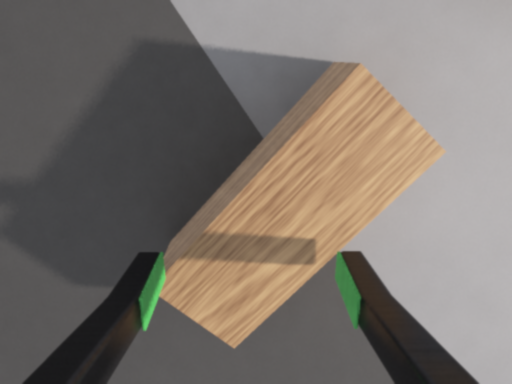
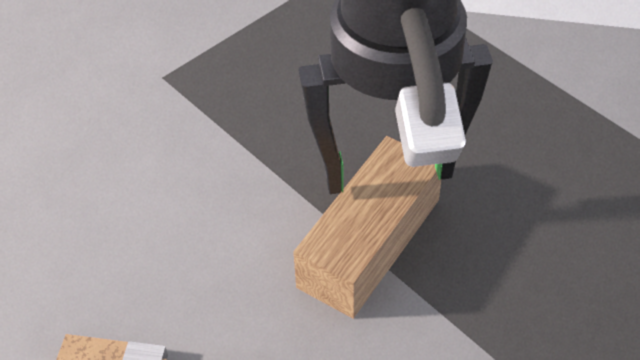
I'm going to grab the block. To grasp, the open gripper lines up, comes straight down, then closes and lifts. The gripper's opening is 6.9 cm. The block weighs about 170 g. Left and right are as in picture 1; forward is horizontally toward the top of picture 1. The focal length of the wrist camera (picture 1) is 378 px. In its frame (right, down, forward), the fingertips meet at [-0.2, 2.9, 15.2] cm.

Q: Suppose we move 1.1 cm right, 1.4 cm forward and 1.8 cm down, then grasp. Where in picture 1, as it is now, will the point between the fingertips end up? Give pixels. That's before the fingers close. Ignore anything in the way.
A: [275, 216]

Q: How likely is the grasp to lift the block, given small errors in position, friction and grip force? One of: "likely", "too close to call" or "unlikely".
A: unlikely
